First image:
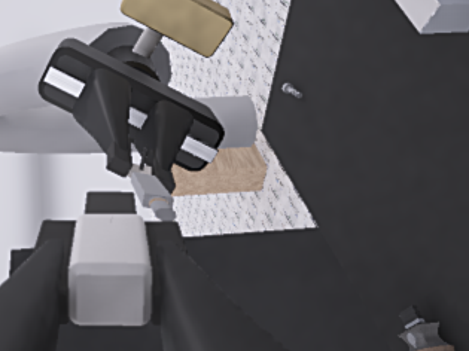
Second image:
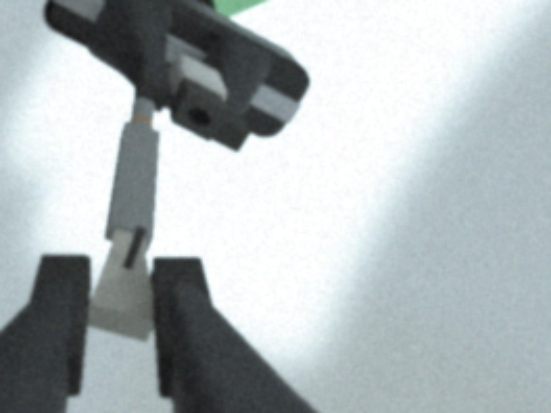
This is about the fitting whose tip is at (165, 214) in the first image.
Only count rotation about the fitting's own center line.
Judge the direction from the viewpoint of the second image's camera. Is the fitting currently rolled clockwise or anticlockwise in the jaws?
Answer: Clockwise

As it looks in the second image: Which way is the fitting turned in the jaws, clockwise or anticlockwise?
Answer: Clockwise

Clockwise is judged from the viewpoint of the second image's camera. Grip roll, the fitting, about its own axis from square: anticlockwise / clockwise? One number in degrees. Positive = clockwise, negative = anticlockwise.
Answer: 15

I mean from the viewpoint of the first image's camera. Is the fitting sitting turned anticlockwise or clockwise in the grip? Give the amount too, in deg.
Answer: Anticlockwise, 15°
